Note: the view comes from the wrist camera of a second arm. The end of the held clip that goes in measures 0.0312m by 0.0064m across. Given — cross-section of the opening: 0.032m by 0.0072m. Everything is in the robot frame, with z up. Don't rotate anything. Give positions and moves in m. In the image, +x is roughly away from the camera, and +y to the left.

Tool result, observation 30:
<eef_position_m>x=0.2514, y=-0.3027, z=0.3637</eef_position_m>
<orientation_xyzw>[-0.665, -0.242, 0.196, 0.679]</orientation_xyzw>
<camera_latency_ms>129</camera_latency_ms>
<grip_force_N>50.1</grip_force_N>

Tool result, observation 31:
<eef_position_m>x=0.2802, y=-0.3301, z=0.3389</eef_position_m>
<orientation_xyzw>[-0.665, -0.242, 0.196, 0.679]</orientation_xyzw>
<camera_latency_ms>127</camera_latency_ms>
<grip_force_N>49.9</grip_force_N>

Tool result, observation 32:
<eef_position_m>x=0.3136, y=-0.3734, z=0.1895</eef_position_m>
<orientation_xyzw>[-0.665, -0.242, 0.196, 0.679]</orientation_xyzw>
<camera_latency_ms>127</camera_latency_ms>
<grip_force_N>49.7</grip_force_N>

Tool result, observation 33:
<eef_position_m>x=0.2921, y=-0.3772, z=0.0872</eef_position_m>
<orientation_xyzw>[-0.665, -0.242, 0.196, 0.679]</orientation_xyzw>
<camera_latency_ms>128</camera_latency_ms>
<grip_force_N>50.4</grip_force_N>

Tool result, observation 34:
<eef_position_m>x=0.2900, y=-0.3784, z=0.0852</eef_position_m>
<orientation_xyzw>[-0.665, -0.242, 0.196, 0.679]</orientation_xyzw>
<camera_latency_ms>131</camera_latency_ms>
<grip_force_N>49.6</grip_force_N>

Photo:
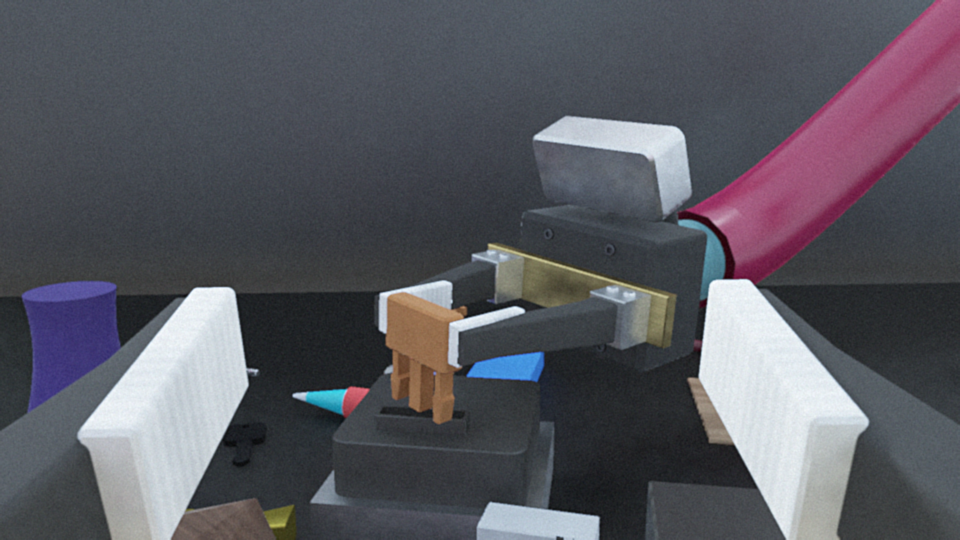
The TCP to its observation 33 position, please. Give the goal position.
x=0.2921, y=-0.3772, z=0.0872
